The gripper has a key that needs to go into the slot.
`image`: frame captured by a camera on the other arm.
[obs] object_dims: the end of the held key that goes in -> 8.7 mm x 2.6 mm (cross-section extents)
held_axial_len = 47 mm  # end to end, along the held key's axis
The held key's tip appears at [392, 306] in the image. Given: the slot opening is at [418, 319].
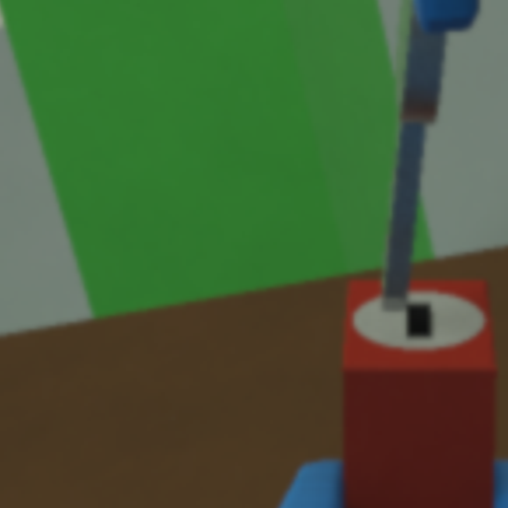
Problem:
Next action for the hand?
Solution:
Tilt the key's tail end 6° left, pivoting on its leading end. Move the key 2.9 mm right and 3.2 mm away from the camera. Then push it straight in.
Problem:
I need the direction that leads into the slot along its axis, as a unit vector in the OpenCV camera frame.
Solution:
[0.00, 0.92, 0.40]
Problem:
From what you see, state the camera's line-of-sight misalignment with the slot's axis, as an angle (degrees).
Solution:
65°
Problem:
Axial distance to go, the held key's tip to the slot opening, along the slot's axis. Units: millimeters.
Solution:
3.1 mm
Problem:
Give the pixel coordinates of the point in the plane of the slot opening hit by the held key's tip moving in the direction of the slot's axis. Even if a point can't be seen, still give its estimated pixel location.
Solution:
[392, 332]
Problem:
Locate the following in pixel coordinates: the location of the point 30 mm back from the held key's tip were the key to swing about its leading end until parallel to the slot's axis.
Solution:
[391, 40]
